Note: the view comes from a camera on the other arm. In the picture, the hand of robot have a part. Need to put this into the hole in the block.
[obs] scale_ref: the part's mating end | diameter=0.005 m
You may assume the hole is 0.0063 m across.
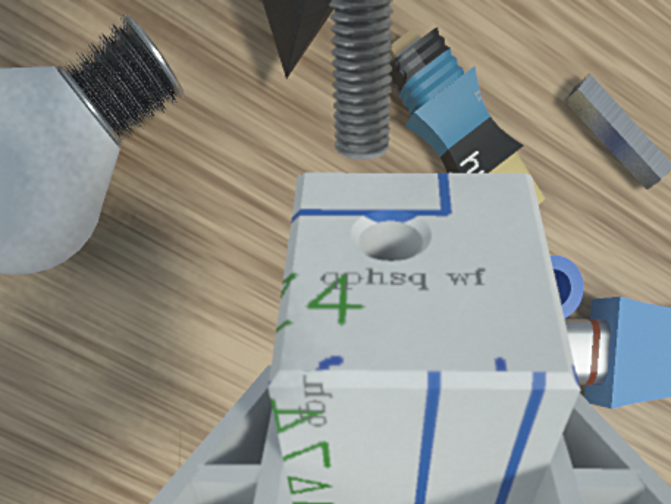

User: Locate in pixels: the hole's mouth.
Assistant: [390, 234]

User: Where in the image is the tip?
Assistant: [362, 148]

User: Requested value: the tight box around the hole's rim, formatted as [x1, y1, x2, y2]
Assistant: [358, 214, 423, 255]

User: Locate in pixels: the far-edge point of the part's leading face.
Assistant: [362, 138]

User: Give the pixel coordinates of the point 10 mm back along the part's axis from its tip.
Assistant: [361, 16]

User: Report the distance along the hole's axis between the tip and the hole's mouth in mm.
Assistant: 8 mm

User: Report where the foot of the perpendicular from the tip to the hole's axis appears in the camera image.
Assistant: [392, 160]

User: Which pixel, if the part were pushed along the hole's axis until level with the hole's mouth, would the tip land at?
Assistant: [363, 222]

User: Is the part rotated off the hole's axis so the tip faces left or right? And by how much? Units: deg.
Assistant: 0.3 degrees left

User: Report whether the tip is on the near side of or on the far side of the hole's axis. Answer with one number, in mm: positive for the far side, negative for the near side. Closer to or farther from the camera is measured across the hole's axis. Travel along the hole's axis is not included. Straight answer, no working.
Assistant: 2

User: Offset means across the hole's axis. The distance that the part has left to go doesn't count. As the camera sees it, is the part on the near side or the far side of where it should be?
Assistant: the far side

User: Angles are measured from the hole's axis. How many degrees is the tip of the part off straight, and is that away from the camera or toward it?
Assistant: 8.9°, toward the camera

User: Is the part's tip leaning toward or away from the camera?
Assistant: It's leaning toward the camera.

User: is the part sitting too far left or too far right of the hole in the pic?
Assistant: too far left

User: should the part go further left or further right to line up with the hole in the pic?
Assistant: further right
